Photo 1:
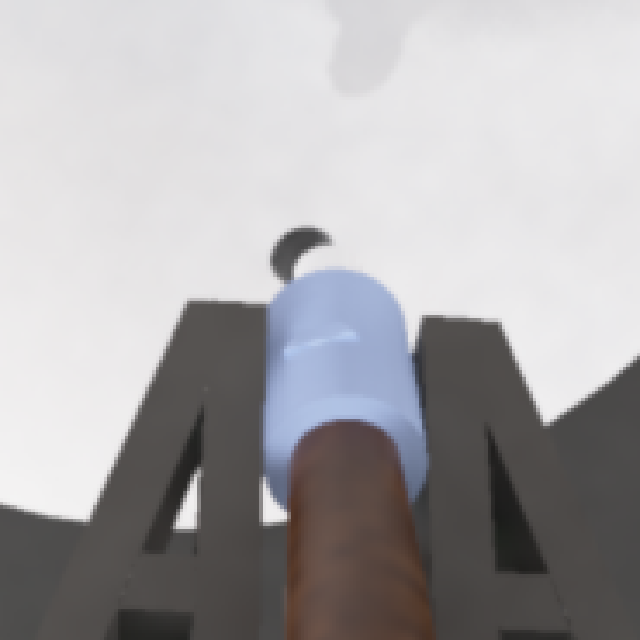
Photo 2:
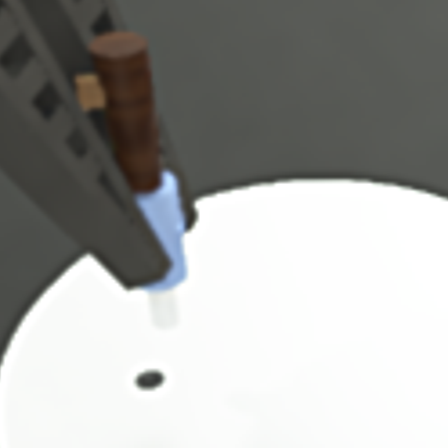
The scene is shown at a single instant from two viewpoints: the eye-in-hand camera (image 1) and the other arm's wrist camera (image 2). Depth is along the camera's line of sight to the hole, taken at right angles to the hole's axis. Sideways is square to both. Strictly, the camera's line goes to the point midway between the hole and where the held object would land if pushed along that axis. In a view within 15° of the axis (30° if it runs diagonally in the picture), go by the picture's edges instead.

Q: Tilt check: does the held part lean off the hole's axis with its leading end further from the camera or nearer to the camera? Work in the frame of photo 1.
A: further

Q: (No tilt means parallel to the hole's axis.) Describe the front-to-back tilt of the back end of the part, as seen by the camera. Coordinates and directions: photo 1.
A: Leaning toward the camera

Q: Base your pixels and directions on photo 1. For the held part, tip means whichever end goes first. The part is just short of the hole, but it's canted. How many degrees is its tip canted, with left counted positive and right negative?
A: -10°

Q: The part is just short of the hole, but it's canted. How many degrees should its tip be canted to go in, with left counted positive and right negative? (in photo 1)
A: +10°

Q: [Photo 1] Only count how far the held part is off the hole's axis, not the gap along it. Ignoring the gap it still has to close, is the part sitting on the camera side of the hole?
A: Yes

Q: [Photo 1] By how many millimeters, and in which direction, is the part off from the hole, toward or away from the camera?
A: 4.1 mm toward the camera
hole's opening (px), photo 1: x=303, y=257
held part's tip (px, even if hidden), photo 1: x=328, y=272
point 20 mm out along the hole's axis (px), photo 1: x=379, y=420
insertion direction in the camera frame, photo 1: [-0.23, -0.54, 0.81]
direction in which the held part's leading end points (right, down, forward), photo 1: [-0.04, -0.54, 0.84]
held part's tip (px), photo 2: x=166, y=323
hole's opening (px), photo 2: x=149, y=379
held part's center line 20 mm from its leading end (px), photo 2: x=143, y=190
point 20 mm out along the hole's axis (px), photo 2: x=118, y=270
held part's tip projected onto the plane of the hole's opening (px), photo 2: x=181, y=376
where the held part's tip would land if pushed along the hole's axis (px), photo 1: x=293, y=200
